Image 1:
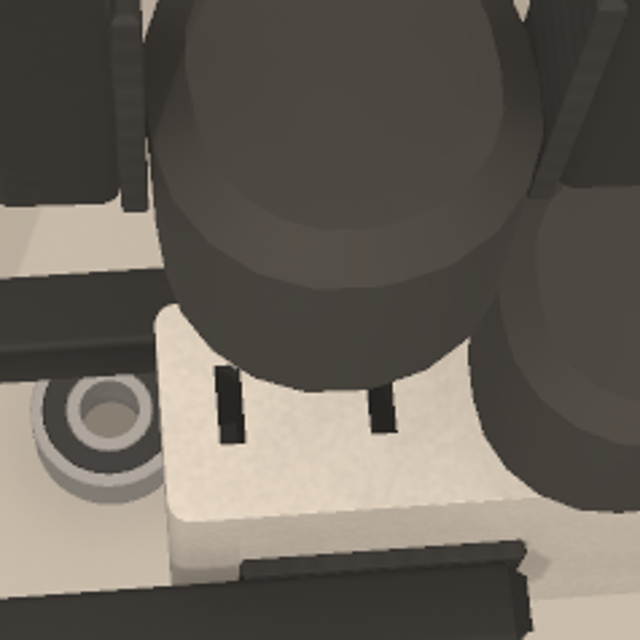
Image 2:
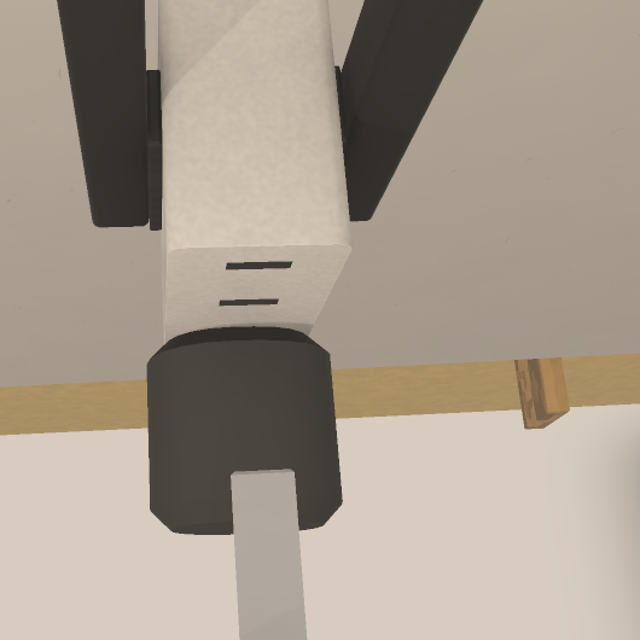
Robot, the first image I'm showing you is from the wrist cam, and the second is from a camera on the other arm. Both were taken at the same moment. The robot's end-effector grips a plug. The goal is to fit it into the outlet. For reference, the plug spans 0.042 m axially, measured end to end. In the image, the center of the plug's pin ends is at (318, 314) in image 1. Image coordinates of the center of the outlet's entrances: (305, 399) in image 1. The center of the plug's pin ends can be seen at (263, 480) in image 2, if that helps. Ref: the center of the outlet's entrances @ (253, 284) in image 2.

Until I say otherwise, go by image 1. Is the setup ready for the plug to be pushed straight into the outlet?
Not yet. Twist the plug 6° clockwise, as seen from its tail end. Then guide it straight in.
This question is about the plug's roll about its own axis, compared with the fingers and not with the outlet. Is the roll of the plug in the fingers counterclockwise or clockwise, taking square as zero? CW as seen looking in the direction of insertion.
counterclockwise
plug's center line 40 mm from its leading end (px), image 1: (342, 83)
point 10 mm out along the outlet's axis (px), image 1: (310, 361)
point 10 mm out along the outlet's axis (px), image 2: (258, 370)
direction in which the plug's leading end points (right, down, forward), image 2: [-0.03, -0.94, 0.35]
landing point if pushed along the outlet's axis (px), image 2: (251, 285)
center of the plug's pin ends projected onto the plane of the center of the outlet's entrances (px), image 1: (305, 402)
